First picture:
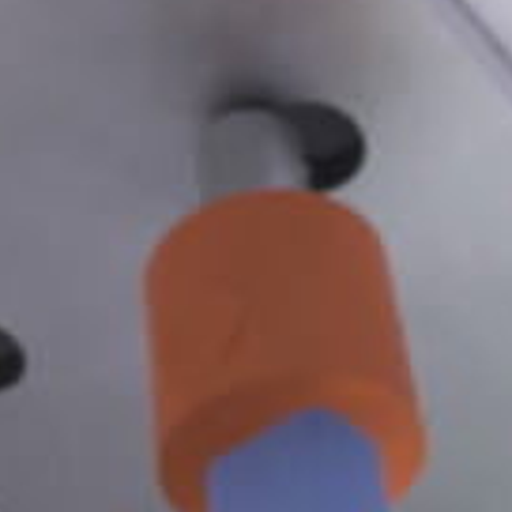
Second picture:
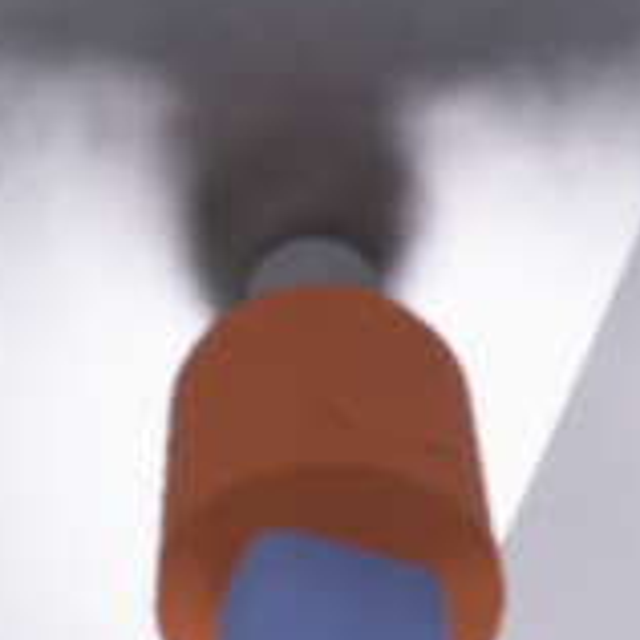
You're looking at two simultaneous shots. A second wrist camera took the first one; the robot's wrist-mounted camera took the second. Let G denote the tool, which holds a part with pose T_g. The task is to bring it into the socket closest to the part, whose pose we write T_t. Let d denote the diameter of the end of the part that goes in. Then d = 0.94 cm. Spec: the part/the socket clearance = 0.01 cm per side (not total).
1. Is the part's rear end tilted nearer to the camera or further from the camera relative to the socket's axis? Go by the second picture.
further
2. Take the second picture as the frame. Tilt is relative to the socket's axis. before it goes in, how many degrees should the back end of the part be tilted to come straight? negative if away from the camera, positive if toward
+11°
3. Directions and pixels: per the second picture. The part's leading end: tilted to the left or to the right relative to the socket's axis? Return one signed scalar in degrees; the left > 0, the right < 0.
-1
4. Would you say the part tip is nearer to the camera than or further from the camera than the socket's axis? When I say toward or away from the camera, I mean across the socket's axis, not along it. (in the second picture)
nearer
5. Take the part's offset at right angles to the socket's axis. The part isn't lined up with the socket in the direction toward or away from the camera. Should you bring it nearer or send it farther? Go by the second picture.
Farther
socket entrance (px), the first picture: (310, 148)
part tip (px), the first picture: (247, 150)
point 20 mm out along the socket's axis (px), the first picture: (299, 294)
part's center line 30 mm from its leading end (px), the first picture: (285, 413)
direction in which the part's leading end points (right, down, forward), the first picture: [-0.04, -0.71, 0.70]
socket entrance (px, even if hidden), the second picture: (341, 351)
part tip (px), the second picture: (314, 293)
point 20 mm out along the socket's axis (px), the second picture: (355, 463)
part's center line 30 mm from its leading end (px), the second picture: (326, 555)
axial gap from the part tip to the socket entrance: 2 mm
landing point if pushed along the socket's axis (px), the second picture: (313, 285)
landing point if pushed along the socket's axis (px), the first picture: (248, 138)
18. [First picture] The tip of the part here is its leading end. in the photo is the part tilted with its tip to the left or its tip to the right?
left
